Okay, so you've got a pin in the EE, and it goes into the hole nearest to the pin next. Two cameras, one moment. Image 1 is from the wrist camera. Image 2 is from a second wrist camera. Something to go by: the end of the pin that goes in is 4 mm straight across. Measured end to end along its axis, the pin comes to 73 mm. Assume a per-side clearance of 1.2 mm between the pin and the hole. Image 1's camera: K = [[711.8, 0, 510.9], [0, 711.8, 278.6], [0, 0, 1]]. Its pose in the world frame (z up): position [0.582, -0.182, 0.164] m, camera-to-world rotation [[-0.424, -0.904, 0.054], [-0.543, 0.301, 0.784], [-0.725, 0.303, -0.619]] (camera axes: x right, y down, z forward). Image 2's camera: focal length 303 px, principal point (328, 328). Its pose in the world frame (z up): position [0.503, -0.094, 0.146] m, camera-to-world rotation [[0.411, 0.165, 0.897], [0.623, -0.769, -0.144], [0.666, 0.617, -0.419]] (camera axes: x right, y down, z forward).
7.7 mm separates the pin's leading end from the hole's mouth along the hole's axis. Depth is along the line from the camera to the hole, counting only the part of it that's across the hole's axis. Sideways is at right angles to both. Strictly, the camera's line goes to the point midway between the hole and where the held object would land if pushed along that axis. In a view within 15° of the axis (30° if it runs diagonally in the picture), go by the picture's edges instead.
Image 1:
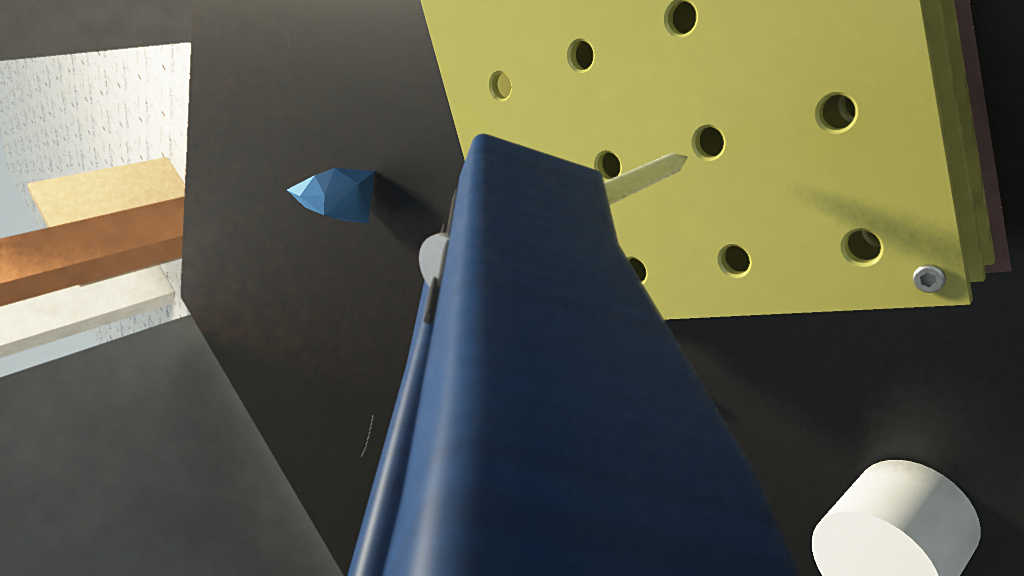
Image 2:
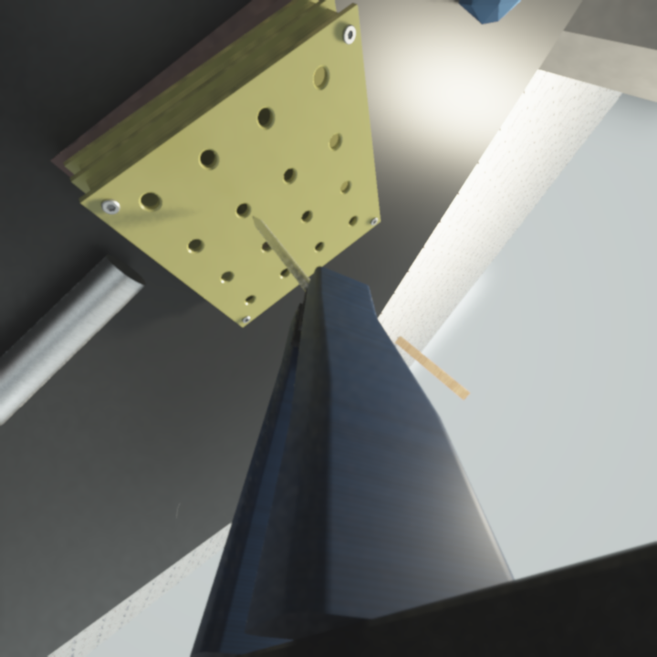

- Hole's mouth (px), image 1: (708, 142)
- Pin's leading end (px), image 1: (686, 157)
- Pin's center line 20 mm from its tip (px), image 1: (639, 178)
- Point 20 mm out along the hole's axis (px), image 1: (661, 159)
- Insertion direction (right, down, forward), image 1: [0.64, -0.30, 0.71]
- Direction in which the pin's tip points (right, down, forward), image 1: [0.61, -0.32, 0.73]
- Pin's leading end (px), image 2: (252, 216)
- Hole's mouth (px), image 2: (243, 210)
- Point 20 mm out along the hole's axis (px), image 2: (265, 236)
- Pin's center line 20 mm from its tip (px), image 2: (274, 243)
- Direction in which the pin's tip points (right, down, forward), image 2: [-0.54, -0.71, 0.46]
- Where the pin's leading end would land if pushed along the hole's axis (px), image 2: (244, 206)
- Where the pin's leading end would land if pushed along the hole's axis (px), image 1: (703, 150)
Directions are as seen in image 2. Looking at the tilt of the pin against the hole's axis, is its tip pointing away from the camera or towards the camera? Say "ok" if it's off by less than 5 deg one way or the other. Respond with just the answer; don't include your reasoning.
ok
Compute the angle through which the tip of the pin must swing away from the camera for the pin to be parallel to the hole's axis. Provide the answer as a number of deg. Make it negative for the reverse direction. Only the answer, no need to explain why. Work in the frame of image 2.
-2
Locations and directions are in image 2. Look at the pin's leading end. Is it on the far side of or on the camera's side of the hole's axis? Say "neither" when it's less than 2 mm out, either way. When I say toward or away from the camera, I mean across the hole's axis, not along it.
neither
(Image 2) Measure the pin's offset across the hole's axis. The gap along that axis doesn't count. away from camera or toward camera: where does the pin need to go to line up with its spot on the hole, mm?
away from camera, 1.3 mm
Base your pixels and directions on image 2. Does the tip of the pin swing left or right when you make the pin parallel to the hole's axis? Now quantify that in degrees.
2 deg left
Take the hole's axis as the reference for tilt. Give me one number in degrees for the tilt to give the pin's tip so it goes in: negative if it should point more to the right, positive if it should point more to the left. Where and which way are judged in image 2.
+2°
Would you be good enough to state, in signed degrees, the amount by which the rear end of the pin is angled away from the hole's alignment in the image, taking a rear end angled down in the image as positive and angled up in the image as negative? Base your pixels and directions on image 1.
+2°
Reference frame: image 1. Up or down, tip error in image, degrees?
Up 2°
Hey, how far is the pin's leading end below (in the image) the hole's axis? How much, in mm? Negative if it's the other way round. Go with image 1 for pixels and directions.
1.2
